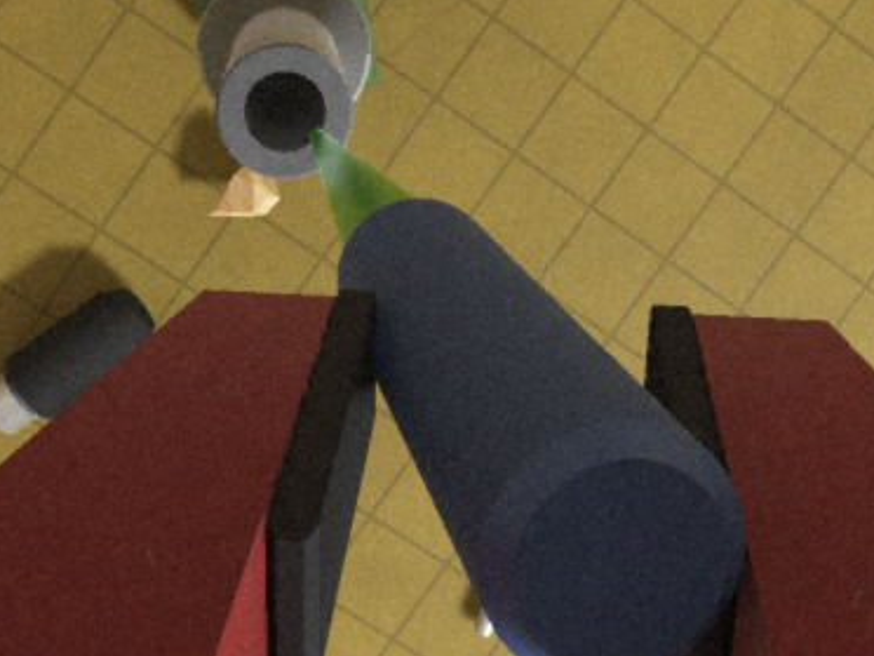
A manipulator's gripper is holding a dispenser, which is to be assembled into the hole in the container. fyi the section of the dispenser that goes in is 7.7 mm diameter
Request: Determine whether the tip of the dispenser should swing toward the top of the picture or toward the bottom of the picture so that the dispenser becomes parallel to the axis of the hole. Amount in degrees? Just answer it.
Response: Down, 1°

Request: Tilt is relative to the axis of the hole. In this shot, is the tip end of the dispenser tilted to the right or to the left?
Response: It's tilted to the left.

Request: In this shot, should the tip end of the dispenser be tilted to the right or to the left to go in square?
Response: It should be tilted to the right.

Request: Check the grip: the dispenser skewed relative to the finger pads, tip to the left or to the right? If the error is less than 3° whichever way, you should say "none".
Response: Left
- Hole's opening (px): x=285, y=112
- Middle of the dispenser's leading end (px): x=316, y=135
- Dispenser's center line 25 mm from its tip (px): x=350, y=183
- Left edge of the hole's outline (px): x=243, y=112
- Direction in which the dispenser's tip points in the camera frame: [-0.21, -0.15, 0.97]
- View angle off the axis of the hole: 8°

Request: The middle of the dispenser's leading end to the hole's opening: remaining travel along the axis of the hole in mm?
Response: Hard to tell from nearly end-on: probably 5 to 22 mm. A look from the side would help.
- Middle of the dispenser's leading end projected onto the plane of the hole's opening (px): x=313, y=112
